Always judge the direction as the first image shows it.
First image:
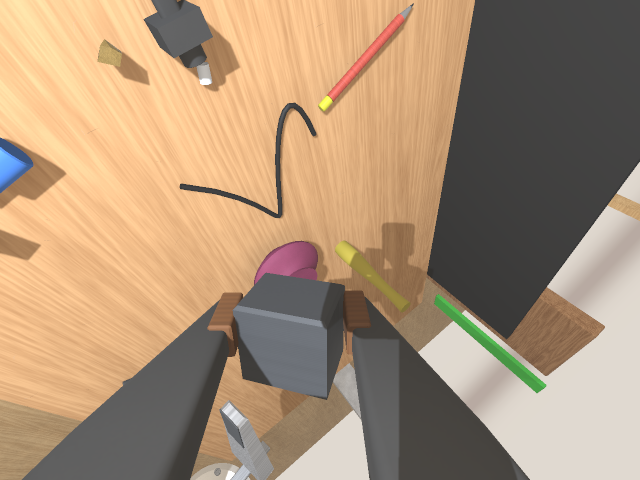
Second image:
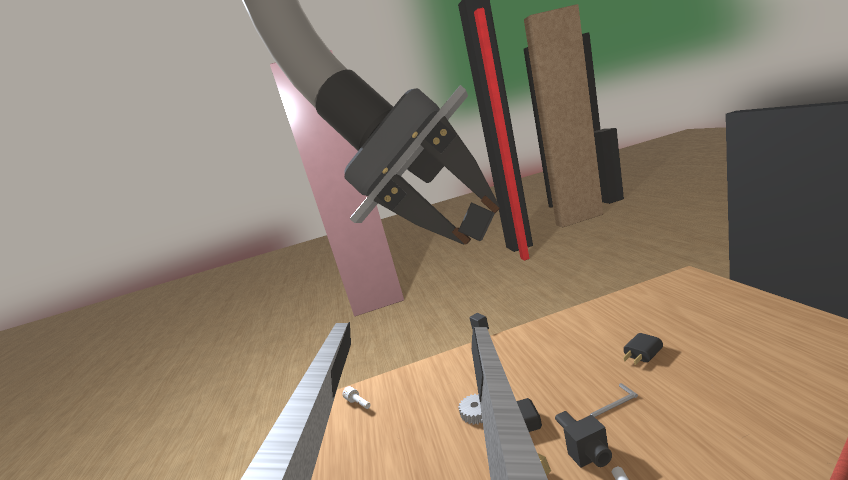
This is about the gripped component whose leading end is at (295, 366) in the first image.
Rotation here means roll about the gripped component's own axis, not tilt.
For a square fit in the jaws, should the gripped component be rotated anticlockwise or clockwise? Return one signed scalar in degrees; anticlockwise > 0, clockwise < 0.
17.5

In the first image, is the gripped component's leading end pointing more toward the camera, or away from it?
Away
